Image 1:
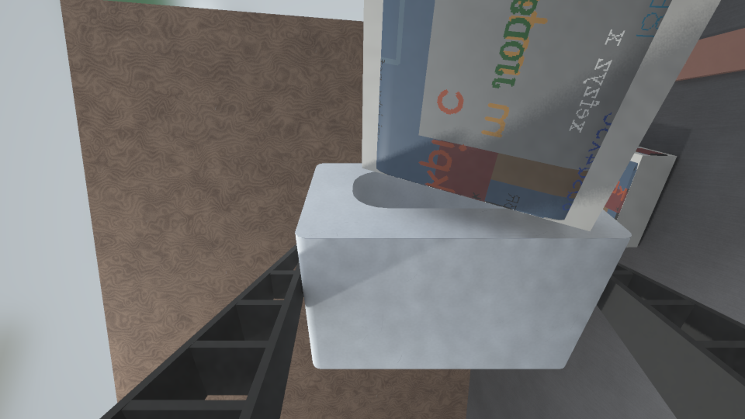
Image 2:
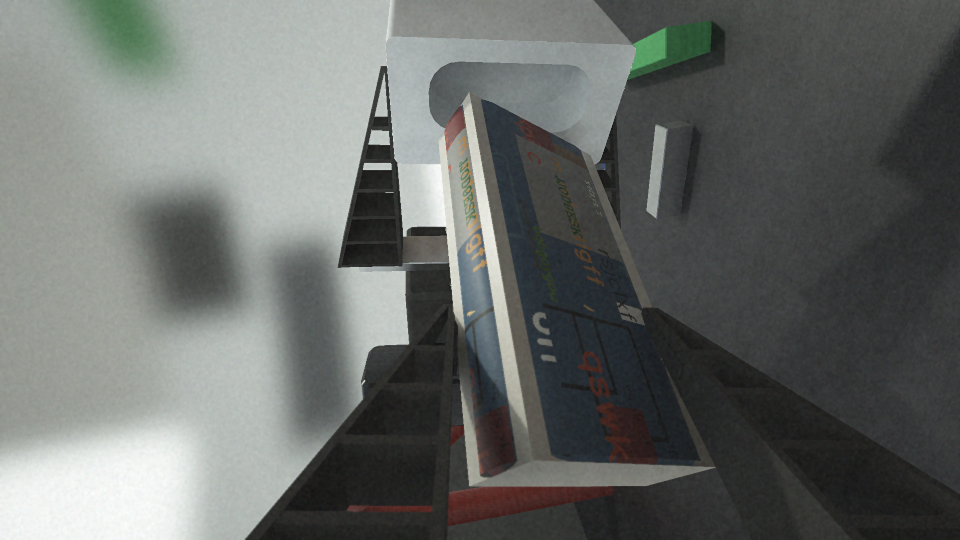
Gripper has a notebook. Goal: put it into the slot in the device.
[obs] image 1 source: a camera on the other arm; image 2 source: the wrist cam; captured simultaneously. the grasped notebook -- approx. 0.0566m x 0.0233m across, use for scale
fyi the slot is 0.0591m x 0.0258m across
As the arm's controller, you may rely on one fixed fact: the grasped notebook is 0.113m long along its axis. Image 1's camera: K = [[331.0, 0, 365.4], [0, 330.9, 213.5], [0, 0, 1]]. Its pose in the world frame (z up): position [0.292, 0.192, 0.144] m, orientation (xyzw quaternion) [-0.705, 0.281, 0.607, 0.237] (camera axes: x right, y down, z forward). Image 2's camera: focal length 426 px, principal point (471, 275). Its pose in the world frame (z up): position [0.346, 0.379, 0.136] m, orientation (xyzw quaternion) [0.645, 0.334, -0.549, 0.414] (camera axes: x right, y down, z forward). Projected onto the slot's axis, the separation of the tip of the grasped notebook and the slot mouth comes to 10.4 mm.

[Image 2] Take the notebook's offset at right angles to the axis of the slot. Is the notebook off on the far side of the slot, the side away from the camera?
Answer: Yes
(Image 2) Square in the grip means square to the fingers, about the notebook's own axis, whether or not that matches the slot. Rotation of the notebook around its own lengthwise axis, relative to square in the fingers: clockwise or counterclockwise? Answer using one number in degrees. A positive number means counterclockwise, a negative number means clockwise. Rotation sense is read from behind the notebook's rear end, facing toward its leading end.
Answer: -30
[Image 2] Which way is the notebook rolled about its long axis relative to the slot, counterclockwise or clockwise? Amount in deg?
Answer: Clockwise, 28°
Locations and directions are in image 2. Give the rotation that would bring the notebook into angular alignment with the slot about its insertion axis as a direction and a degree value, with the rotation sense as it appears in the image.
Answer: anticlockwise 28 deg
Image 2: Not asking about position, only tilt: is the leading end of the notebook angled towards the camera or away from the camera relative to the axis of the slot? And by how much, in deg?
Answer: Towards, 6°
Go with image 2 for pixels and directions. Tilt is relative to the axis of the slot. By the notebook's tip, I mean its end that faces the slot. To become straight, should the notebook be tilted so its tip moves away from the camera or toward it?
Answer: It should be tilted so its tip moves away from the camera.
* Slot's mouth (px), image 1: (445, 187)
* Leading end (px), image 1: (470, 175)
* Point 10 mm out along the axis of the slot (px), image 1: (449, 158)
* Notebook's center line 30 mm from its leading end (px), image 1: (499, 54)
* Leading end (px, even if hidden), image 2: (516, 147)
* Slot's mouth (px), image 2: (509, 99)
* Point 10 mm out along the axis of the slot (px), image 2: (514, 113)
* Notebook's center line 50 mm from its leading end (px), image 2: (542, 251)
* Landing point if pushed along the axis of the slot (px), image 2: (512, 133)
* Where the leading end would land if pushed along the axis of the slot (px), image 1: (464, 209)
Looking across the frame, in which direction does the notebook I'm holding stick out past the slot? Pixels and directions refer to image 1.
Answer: To the right.
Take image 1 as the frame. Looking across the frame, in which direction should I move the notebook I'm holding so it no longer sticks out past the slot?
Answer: To the left.
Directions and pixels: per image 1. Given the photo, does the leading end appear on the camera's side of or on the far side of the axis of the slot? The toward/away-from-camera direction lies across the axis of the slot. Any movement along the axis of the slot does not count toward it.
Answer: Camera's side
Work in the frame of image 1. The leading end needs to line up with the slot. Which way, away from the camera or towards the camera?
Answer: Away
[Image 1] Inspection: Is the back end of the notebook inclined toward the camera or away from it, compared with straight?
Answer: The back end is inclined 5° toward the camera.
